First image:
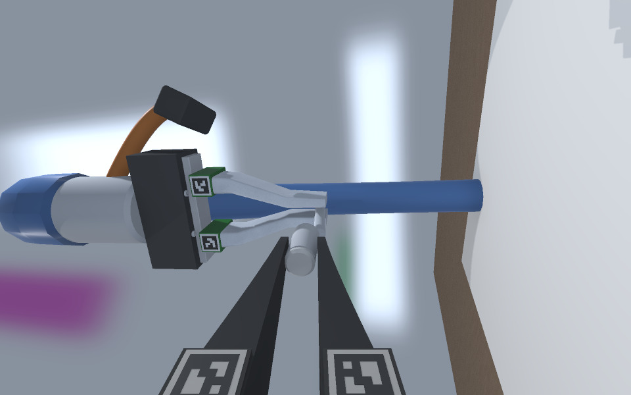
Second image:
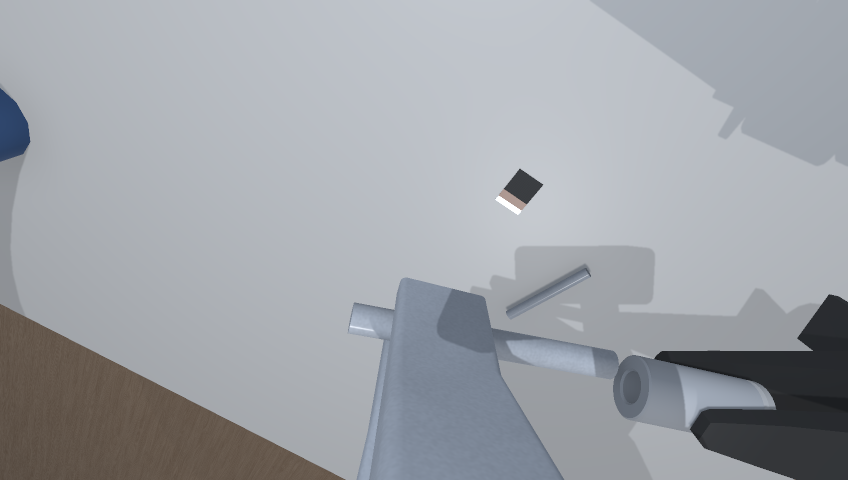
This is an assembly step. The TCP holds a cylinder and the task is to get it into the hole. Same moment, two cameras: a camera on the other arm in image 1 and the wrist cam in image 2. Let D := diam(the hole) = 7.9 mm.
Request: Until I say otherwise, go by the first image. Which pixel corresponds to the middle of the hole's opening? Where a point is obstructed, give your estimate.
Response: (306, 234)

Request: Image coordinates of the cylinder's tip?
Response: (319, 234)

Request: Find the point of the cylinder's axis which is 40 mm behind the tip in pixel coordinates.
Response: (319, 212)

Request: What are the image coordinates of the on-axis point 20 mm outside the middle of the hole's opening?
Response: (309, 222)

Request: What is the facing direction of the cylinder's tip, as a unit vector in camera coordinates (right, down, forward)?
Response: [-0.02, 0.30, -0.96]

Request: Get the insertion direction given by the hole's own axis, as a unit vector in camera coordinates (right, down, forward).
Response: [-0.07, 0.30, -0.95]

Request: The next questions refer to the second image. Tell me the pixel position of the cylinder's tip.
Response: (610, 364)

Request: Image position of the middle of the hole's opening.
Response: (630, 386)

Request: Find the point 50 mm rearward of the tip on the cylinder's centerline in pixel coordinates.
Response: (430, 332)

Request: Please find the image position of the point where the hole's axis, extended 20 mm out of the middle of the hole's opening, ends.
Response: (556, 370)

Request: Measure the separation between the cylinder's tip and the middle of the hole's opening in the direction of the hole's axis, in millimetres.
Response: 2 mm

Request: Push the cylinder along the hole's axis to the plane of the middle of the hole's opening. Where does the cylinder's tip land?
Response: (617, 366)

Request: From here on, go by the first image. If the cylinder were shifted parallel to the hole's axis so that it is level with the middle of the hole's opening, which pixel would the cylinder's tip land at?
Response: (319, 235)

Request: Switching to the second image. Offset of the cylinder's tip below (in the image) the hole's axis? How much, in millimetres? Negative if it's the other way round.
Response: -4

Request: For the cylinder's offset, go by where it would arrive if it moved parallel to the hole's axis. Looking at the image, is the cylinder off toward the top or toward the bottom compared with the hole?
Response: It's off toward the top of the image.

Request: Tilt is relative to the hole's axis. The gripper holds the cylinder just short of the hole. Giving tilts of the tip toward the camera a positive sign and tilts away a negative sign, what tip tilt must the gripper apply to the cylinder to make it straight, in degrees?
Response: +2°

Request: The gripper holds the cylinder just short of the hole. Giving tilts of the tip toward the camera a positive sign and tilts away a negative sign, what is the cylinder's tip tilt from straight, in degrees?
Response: -2°

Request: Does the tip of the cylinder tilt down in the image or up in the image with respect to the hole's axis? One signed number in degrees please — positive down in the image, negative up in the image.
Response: -2

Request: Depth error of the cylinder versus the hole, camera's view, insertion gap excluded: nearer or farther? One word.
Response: farther

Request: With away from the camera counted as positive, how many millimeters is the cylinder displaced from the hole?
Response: 7 mm
